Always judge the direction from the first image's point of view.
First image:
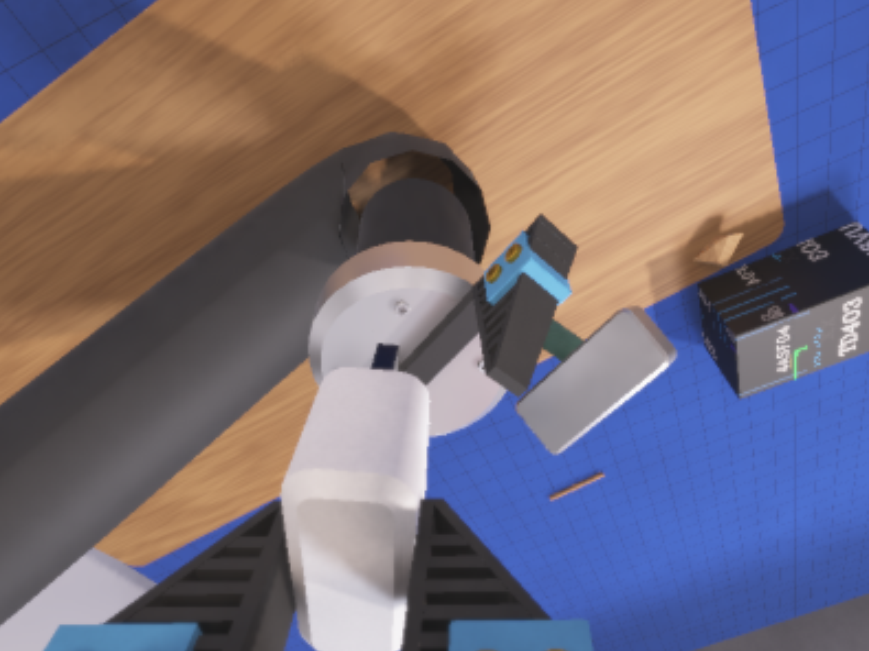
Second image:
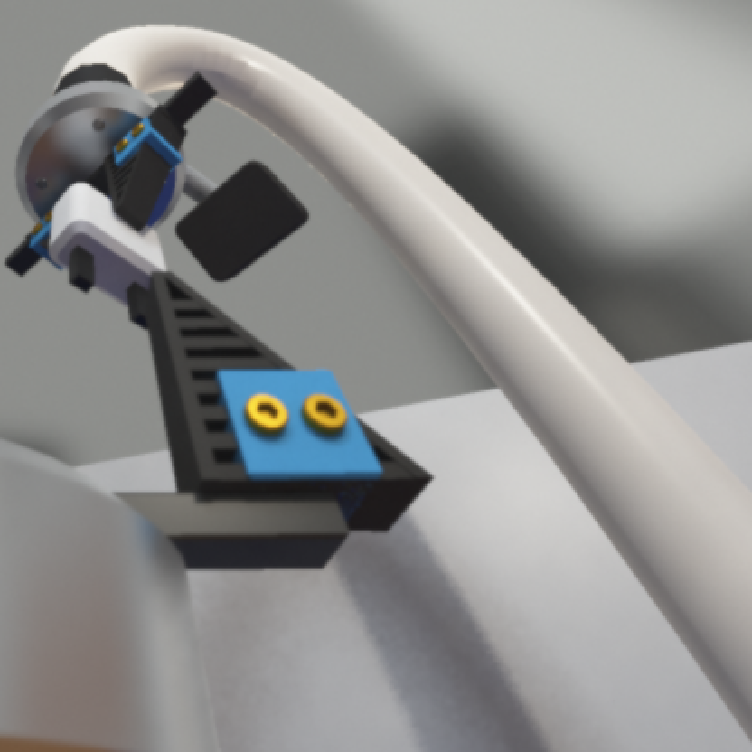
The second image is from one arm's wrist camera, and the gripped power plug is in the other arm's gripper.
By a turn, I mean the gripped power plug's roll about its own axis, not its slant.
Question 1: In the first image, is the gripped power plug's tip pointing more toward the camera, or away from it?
Away
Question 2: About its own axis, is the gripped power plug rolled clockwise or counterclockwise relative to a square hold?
Clockwise
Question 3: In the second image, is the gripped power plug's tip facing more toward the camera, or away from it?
Toward
